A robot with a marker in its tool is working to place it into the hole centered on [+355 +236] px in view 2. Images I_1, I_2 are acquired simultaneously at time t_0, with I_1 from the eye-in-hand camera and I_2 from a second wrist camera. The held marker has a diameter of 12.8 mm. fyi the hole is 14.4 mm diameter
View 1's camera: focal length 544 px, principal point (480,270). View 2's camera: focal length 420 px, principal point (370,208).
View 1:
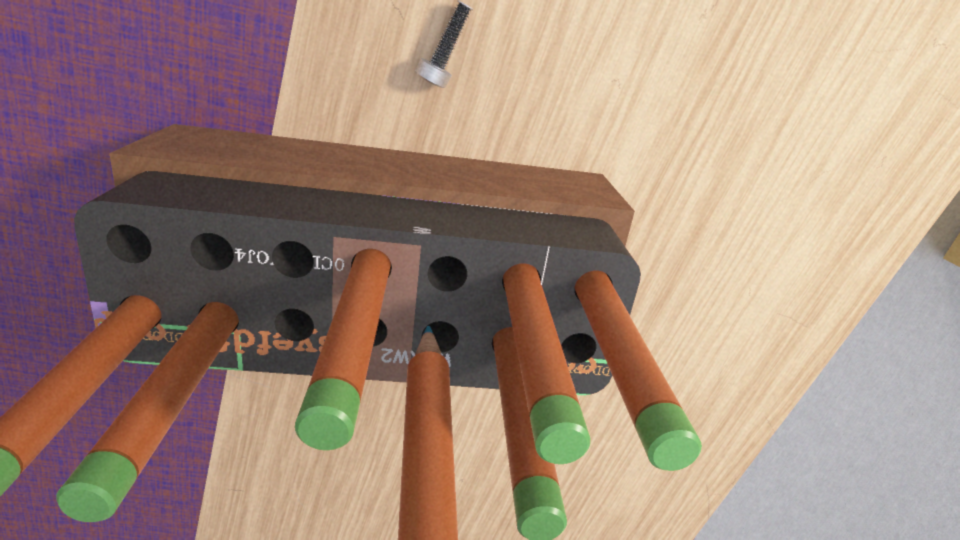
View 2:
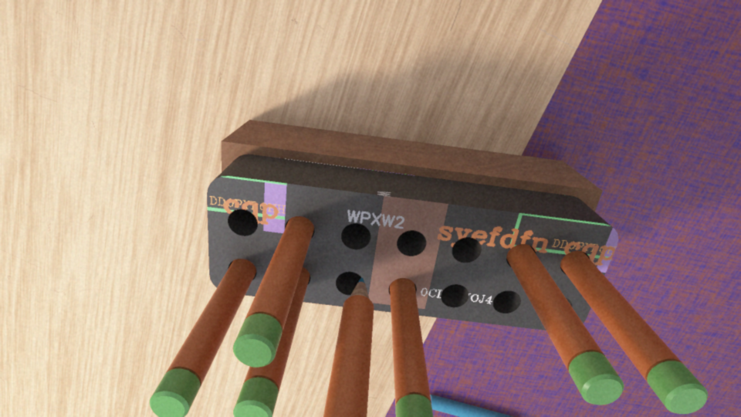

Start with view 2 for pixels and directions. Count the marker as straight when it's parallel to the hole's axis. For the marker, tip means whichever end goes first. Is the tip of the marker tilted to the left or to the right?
The tip is tilted to the right.
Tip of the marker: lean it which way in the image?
Left
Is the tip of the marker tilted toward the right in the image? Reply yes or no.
yes
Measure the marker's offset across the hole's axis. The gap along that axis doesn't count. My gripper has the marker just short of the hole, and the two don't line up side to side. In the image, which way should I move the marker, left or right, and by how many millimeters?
Left, 4 mm
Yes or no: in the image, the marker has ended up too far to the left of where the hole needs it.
No
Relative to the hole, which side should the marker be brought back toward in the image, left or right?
Left
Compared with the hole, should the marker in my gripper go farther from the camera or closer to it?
It should go closer to the camera.
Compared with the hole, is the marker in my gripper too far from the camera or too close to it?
It's too far from the camera.
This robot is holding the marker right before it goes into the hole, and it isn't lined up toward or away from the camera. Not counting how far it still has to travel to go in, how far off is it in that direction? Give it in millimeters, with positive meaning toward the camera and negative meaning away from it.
-14 mm
